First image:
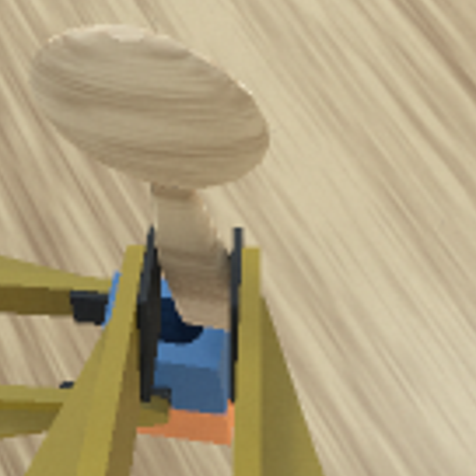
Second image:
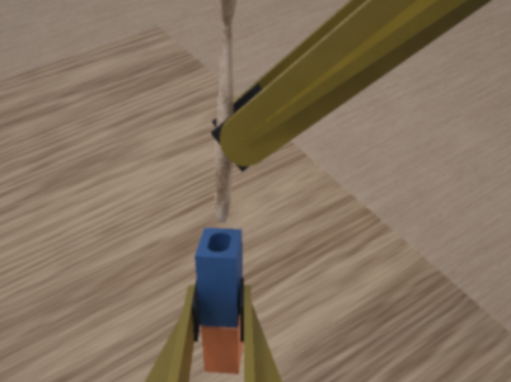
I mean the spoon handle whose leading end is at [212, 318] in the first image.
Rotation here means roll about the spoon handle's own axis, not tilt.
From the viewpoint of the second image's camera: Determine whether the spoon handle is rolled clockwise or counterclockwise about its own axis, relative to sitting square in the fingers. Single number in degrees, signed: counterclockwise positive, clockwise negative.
-9
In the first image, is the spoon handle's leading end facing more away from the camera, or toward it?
Away
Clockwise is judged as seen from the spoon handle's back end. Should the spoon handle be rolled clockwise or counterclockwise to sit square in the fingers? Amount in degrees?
Counterclockwise, 9°
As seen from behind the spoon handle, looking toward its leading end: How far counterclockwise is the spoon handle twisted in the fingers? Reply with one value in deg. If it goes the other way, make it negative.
-9
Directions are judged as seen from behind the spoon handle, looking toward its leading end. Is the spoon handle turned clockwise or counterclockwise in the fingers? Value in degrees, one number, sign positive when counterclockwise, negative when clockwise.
-9
